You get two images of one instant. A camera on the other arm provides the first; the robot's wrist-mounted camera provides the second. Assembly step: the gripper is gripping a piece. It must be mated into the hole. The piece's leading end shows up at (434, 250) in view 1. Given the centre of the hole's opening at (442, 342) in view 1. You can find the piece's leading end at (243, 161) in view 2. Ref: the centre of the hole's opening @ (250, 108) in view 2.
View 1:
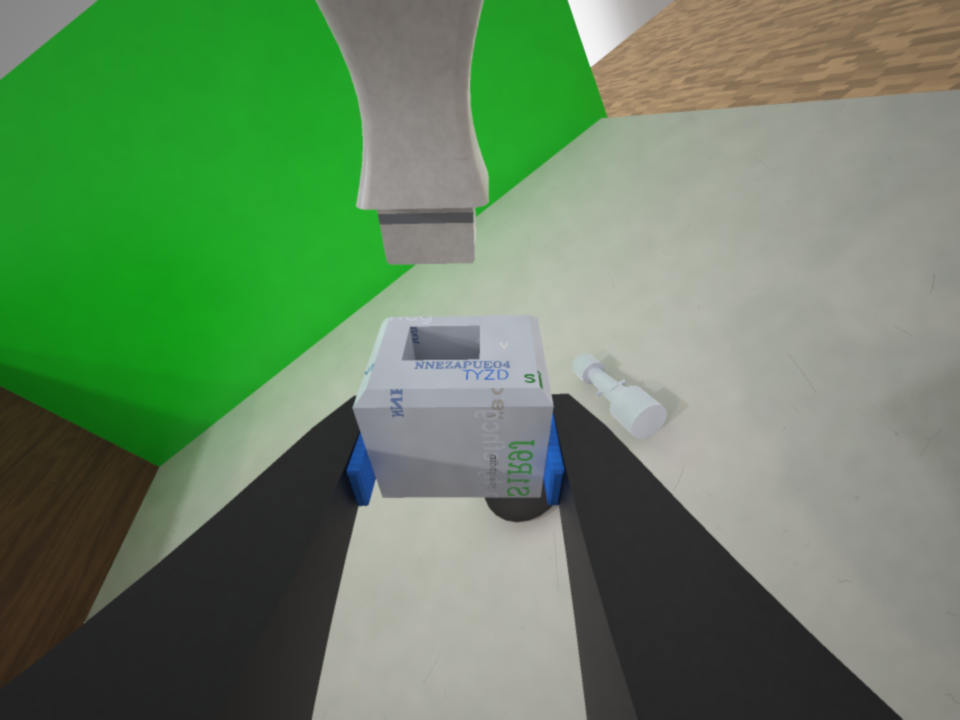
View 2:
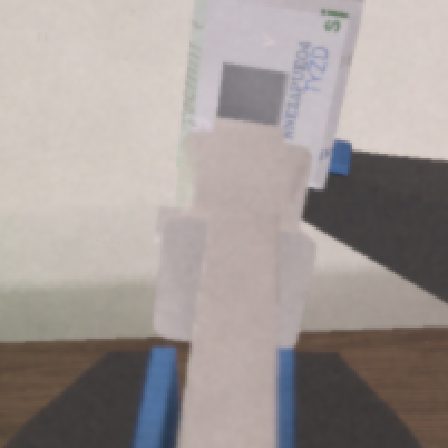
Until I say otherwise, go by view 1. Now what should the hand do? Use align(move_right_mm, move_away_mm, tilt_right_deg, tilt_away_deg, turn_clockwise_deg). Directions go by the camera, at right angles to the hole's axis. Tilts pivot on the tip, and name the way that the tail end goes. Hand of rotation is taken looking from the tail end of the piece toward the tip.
align(-0.2, -0.3, 0, 0, 0)
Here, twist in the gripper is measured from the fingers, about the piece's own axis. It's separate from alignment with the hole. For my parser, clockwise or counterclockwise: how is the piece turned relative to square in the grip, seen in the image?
clockwise
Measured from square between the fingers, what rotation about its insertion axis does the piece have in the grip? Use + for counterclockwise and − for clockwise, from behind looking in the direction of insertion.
-10°
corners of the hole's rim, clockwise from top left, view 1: (409, 326), (480, 325), (479, 359), (401, 360)
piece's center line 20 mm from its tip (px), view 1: (419, 109)
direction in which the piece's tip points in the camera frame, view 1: [0.02, 0.77, 0.64]
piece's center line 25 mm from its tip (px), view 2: (235, 256)
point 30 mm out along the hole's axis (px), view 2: (242, 201)
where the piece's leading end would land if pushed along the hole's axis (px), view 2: (248, 107)
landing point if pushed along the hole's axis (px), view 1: (443, 341)
